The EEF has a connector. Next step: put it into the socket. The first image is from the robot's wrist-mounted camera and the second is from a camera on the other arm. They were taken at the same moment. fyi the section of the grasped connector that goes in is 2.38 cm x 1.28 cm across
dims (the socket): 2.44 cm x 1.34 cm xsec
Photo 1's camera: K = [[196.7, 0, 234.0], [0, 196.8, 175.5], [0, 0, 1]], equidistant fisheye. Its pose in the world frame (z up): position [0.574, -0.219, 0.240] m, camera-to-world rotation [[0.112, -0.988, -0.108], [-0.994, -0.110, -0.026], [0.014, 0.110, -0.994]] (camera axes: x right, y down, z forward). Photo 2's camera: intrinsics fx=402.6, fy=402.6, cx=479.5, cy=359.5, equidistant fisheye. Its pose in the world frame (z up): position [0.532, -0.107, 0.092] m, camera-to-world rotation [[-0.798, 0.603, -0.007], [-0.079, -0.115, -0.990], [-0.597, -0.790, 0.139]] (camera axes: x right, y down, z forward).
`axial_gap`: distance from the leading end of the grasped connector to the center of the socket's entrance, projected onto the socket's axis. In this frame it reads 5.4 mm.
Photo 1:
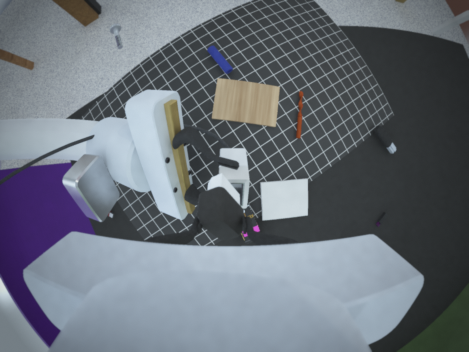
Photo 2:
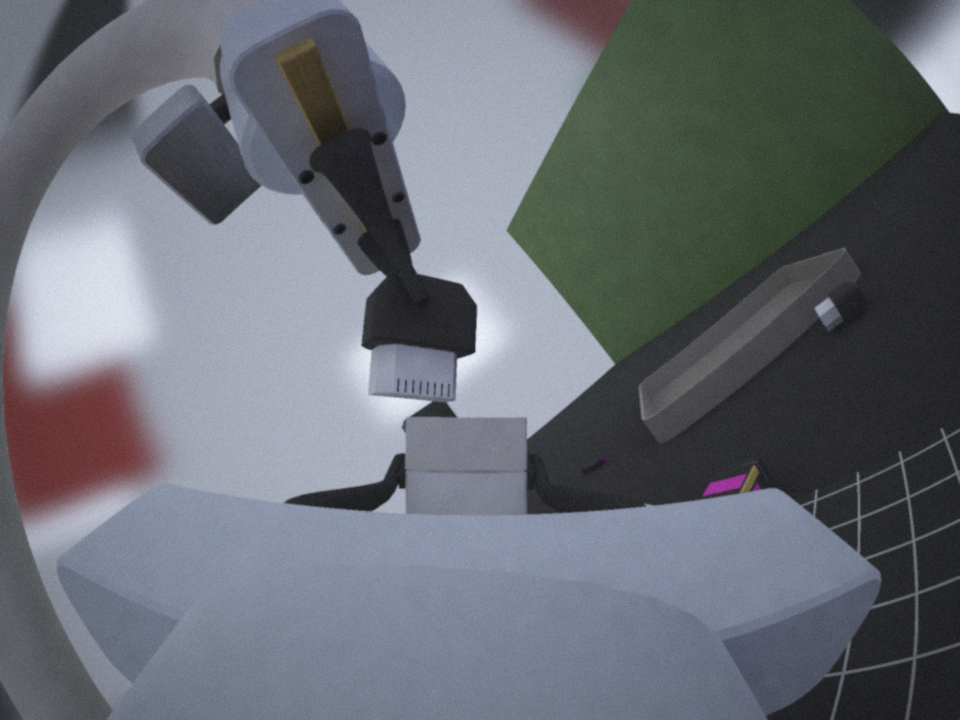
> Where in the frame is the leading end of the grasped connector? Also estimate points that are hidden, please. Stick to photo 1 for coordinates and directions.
(223, 187)
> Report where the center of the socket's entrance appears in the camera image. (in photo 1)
(233, 195)
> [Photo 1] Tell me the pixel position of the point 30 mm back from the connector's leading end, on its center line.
(221, 226)
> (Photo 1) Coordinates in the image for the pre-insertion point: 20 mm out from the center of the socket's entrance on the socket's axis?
(234, 217)
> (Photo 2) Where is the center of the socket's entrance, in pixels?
(467, 419)
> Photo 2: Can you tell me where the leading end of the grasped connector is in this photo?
(415, 397)
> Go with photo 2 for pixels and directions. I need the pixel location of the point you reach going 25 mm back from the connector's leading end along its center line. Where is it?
(420, 310)
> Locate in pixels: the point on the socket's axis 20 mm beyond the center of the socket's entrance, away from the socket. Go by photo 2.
(467, 352)
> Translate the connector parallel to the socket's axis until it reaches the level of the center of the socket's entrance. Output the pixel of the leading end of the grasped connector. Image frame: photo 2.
(414, 417)
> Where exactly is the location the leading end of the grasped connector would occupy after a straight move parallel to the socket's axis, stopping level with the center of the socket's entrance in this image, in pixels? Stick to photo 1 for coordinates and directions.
(223, 181)
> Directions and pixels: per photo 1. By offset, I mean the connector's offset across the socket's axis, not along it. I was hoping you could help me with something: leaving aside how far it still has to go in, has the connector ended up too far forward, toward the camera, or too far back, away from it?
forward
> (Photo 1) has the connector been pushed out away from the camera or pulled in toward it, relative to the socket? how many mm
pulled in toward the camera, 14.2 mm
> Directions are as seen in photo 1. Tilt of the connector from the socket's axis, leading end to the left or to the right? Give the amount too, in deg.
Right, 1 degree
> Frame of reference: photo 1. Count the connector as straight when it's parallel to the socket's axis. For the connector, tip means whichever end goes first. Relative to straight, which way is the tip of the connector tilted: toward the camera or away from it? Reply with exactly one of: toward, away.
toward
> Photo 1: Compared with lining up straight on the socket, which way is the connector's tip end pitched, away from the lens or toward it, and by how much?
Toward the lens, 2°
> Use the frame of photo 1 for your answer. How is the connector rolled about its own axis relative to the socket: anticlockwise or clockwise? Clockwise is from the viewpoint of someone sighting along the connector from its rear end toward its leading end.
Anticlockwise
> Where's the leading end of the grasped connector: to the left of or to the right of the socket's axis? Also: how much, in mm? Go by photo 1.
Left, 7.5 mm
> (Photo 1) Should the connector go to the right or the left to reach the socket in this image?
The right
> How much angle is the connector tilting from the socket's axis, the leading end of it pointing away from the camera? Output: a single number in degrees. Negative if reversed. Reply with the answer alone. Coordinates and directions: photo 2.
1
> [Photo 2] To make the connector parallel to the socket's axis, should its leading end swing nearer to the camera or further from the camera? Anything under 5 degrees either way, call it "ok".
ok
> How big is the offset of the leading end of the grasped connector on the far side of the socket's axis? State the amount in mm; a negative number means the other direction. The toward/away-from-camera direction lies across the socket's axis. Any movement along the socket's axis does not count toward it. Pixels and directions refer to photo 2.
-6.2
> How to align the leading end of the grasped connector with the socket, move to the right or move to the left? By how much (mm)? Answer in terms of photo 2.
Right, 14.9 mm
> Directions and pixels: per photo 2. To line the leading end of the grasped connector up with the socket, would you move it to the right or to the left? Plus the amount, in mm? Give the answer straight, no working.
Right, 14.9 mm
